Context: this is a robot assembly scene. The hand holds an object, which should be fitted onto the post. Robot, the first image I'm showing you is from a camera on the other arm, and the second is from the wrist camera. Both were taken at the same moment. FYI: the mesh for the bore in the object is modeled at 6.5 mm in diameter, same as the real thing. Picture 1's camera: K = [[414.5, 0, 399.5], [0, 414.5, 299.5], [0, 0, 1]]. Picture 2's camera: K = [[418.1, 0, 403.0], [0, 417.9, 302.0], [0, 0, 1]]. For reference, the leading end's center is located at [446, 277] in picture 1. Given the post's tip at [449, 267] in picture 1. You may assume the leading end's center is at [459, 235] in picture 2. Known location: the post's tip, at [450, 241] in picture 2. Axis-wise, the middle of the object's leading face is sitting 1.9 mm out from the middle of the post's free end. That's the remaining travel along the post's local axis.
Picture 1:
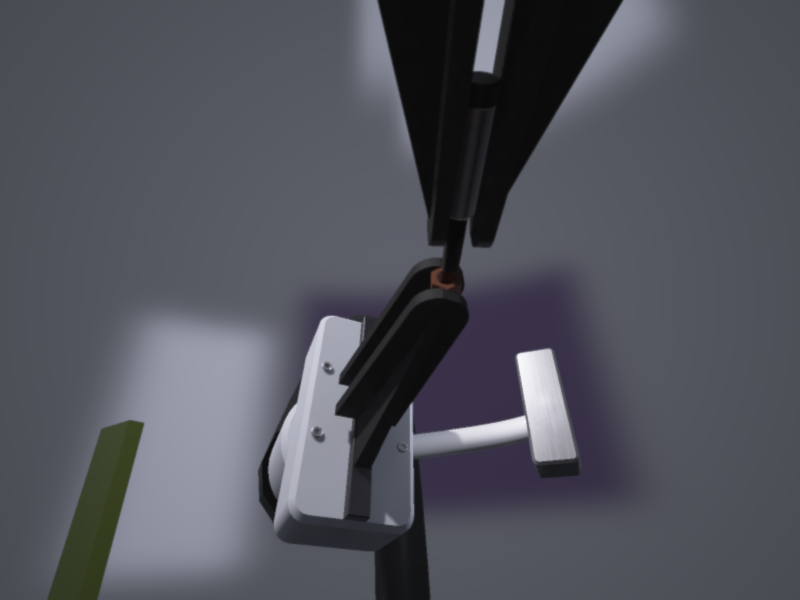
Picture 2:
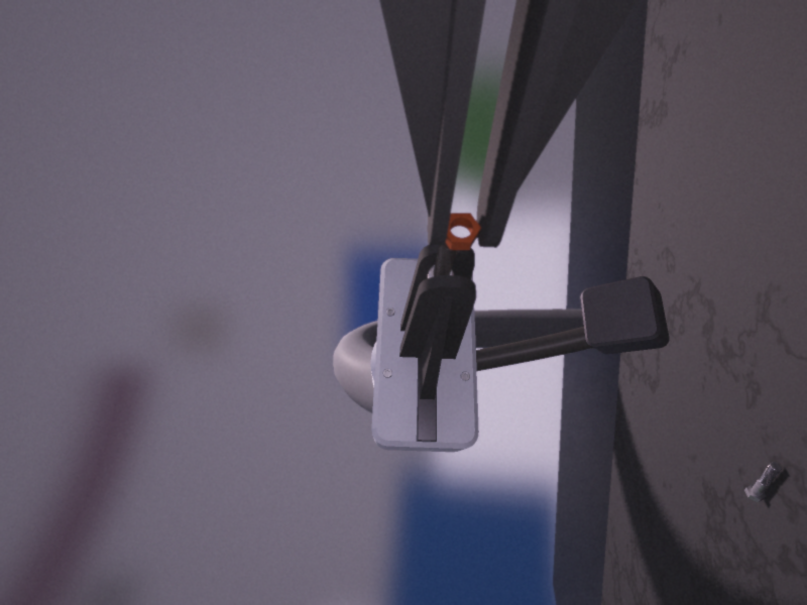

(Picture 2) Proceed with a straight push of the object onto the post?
No. Tilt the object's rear end 3° right and 4° to the far side, pivoting on its leading end. Shift the object 2.3 mm left and 1.7 mm to the near side. Then guide it straight on.
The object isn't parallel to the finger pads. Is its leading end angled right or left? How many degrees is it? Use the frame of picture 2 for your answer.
3° right
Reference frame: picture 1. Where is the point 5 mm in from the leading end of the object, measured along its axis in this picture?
[445, 287]
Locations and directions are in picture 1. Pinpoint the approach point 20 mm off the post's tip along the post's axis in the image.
[443, 308]
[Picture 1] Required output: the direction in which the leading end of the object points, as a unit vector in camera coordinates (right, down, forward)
[-0.02, -0.64, -0.77]
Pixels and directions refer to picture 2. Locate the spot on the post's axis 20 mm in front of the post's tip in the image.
[460, 201]
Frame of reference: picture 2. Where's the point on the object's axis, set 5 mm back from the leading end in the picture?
[461, 227]
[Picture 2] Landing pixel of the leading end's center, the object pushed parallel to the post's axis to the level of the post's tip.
[458, 239]
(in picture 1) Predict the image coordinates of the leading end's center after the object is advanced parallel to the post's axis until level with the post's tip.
[447, 273]
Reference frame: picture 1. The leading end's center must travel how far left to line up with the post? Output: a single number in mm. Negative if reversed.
-0.6
